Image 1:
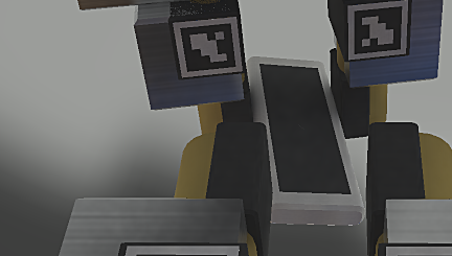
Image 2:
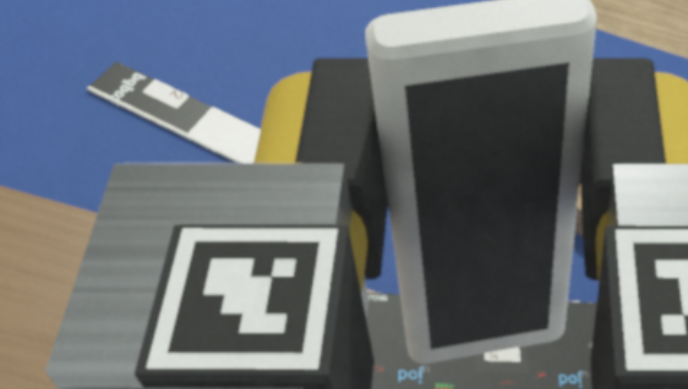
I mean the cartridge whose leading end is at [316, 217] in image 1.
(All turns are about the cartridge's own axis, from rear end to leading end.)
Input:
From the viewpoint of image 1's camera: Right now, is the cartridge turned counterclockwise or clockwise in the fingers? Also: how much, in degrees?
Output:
Clockwise, 12 degrees

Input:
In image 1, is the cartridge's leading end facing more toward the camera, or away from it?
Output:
Toward
